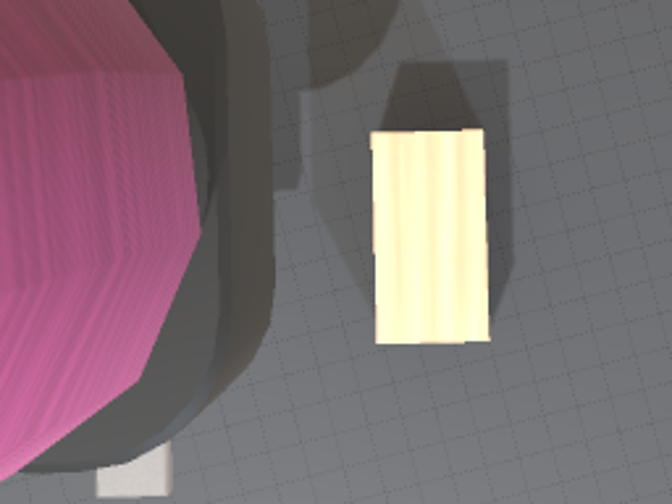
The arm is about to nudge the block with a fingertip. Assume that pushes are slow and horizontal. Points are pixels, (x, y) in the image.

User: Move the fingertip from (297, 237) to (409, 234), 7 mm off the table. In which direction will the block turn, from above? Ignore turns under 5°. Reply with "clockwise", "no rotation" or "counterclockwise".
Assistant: no rotation

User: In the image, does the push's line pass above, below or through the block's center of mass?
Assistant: Through it

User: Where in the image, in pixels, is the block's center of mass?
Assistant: (431, 234)
